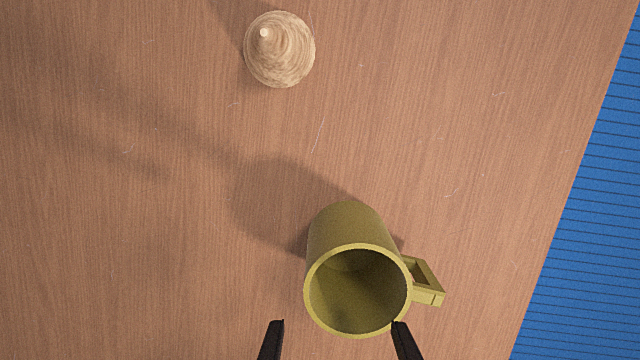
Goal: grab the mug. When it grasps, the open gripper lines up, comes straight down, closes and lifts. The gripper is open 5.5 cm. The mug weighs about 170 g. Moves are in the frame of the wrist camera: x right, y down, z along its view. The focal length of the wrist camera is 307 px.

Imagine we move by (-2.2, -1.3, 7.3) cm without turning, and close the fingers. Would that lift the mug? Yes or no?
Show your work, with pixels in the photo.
Open fingertips: (266, 263) and (339, 263)
Their height above the table: 3.7 cm
Way in: clear.
The fingers overlap it by 4.1 cm from their tips.
Width at the pads: 0.4 cm
Once gripped, the pads press on it about 5° from head-on.
Weight: about 170 g
Center of mass: (359, 259), 3.8 cm horizontally from the middle of where it's gripped
The pads can hold that.
Answer: Yes

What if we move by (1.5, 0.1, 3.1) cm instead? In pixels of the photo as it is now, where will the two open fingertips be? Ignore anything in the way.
(313, 302) and (402, 303)

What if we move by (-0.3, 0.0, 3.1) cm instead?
(285, 301) and (374, 302)

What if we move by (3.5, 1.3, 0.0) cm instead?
(352, 351) and (458, 352)

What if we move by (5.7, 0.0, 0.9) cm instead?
(390, 317) and (490, 318)

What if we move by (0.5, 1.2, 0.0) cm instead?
(293, 348) and (399, 349)

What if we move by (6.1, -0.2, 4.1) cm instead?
(385, 292) and (470, 293)

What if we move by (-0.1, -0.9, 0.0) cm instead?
(281, 307) and (388, 308)

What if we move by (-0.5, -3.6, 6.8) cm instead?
(288, 233) and (363, 234)
